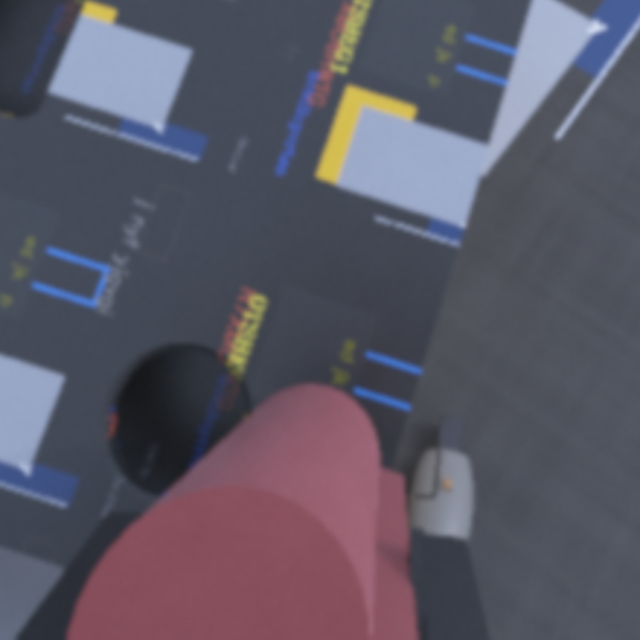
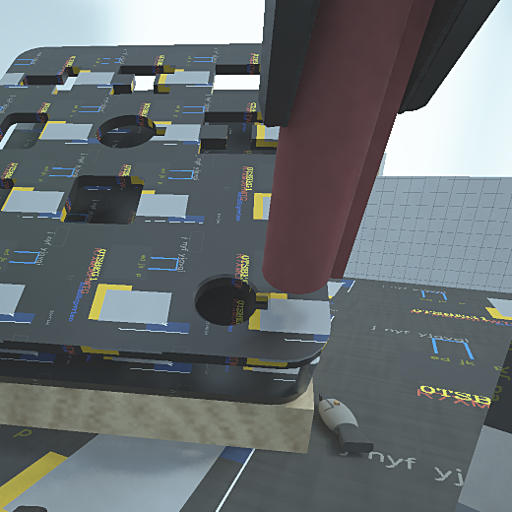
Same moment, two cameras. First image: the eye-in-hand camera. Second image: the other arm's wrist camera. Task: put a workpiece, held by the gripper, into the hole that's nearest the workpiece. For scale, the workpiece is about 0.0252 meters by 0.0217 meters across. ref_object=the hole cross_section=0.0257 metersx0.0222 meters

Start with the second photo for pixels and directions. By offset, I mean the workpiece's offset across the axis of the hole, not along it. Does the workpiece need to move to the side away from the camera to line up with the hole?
No
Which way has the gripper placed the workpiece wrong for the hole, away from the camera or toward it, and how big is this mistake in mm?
Away from the camera, 5 mm.
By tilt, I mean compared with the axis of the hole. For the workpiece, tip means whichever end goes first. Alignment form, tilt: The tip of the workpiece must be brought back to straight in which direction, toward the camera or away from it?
The tip must be brought back 3° away from the camera.
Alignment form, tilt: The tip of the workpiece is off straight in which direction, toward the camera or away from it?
The tip is off straight by 3° toward the camera.
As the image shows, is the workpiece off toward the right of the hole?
Yes
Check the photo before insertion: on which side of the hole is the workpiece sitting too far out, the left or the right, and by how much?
The right, 22 mm
